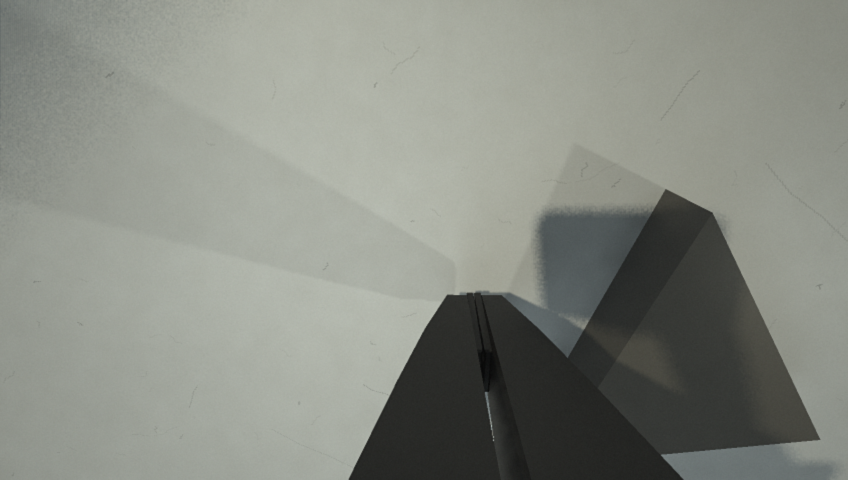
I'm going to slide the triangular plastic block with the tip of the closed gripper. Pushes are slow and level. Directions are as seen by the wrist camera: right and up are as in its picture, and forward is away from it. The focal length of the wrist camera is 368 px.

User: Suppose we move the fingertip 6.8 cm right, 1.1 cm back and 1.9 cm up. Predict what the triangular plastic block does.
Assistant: It slides, and turns clockwise by about 40° (seen from above).
